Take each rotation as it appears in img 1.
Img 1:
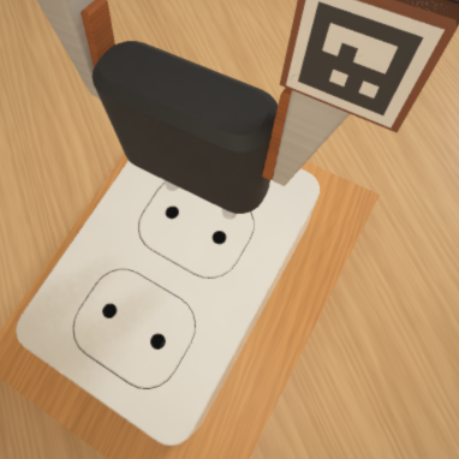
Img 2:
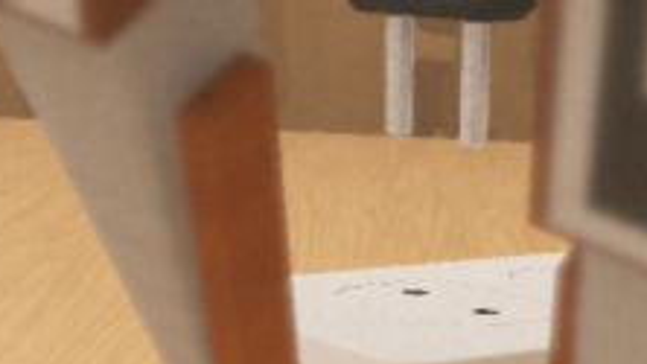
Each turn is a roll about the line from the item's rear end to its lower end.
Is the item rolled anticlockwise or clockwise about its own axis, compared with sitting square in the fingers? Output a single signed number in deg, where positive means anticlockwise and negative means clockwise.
1
